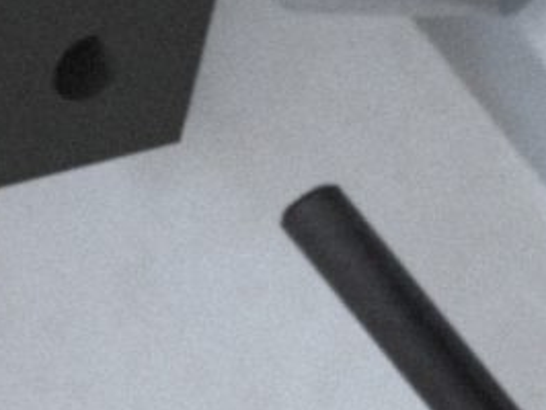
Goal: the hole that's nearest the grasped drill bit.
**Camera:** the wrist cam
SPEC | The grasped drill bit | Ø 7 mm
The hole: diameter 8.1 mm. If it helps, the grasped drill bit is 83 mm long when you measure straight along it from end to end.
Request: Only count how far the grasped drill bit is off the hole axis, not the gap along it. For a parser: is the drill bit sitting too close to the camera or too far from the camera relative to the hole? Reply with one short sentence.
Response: It is too close to the camera.
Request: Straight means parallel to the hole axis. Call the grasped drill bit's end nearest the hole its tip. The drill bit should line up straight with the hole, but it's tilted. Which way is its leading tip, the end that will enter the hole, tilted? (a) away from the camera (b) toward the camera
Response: b
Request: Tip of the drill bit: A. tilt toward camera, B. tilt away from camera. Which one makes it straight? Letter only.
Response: B
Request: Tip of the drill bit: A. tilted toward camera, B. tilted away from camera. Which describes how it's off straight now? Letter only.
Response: A
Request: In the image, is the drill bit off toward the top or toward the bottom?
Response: Bottom
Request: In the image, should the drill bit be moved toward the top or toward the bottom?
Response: Top
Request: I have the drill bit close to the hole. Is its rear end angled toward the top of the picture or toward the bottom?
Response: Bottom
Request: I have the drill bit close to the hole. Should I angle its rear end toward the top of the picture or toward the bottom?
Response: Top
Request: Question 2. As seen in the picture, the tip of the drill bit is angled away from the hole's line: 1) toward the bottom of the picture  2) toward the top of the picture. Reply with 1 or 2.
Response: 2
